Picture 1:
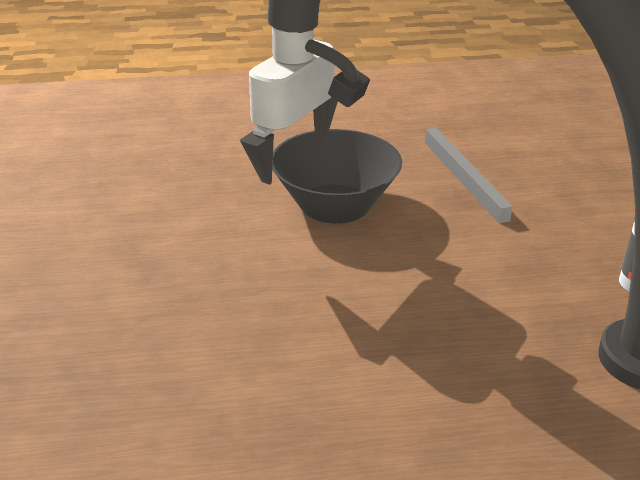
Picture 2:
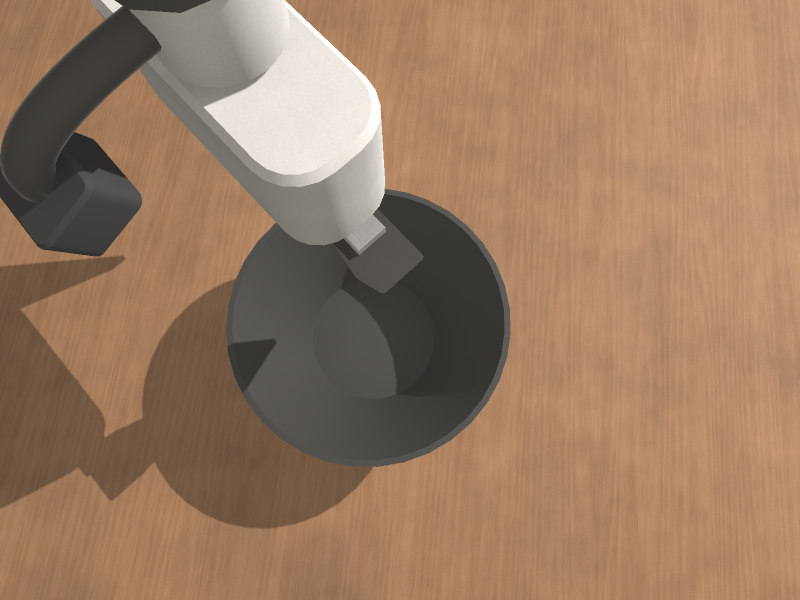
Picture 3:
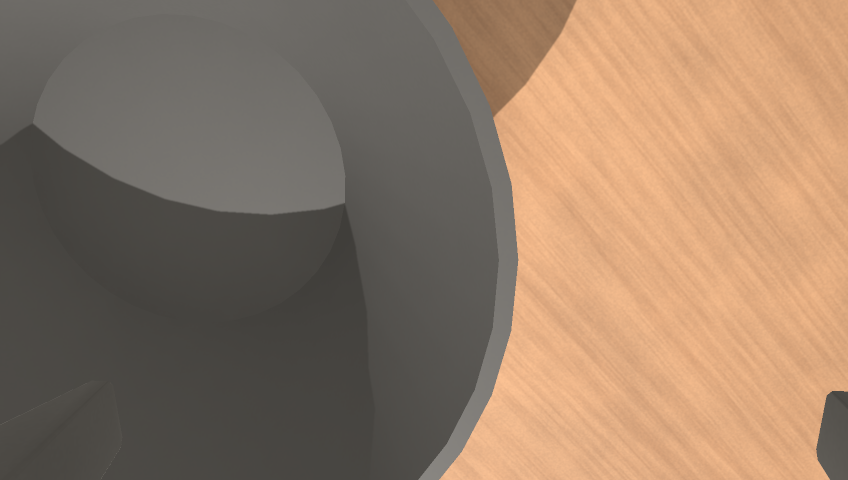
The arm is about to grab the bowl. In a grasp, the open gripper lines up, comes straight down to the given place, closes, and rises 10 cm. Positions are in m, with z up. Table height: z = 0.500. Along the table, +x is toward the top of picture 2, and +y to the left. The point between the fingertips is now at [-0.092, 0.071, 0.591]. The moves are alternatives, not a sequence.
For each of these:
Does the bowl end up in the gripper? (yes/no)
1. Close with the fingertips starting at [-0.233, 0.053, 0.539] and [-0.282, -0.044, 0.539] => no
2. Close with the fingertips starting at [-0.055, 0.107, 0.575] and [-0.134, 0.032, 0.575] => no
